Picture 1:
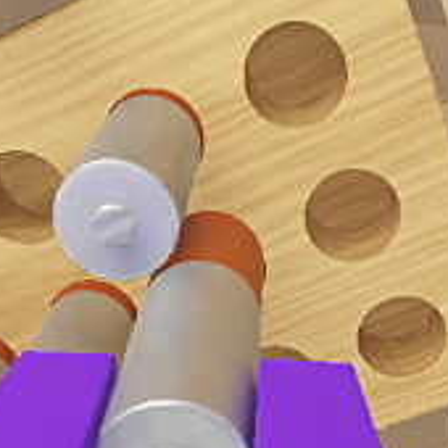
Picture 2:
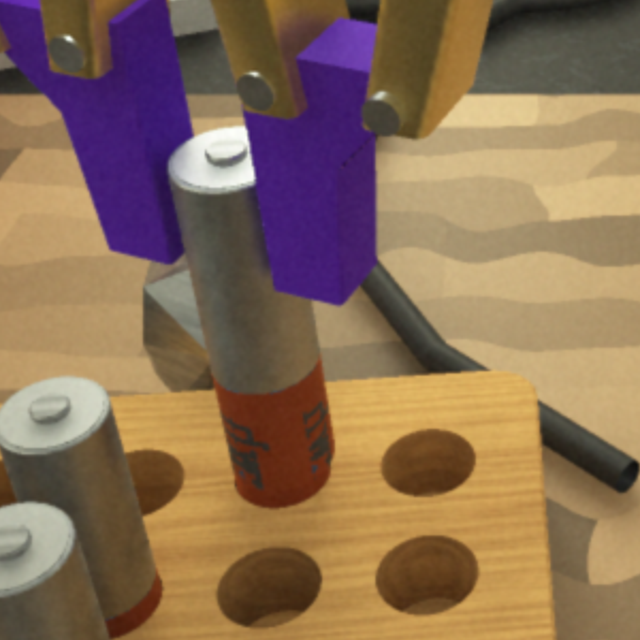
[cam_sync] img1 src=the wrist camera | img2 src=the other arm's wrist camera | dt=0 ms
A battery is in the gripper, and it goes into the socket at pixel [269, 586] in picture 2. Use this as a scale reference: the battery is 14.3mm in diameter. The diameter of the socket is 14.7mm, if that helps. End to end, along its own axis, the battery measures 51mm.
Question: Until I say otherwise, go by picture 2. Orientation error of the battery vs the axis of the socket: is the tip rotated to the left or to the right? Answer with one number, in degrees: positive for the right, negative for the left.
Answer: 0
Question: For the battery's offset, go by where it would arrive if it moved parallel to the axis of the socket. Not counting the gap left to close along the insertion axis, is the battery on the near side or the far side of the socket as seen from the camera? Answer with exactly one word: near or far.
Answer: far
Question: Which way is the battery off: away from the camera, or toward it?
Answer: away
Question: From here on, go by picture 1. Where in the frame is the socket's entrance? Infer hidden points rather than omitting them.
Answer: (219, 270)
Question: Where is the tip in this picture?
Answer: (211, 260)
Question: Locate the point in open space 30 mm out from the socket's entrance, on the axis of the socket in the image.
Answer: (205, 360)
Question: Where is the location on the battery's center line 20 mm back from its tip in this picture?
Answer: (199, 324)
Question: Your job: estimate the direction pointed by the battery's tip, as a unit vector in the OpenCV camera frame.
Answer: [0.01, -0.50, 0.87]
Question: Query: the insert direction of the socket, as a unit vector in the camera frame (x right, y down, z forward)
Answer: [0.01, -0.50, 0.87]
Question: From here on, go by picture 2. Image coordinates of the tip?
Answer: (283, 455)
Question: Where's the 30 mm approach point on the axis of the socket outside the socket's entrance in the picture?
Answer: (236, 433)
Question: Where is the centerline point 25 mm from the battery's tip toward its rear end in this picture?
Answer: (257, 317)
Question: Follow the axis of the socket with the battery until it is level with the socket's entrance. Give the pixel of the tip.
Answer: (300, 541)
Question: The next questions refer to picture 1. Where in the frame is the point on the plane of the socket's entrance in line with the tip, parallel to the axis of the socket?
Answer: (219, 216)
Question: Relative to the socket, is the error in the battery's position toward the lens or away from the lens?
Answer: Toward the lens
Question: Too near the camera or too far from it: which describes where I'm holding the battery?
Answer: Too near the camera.
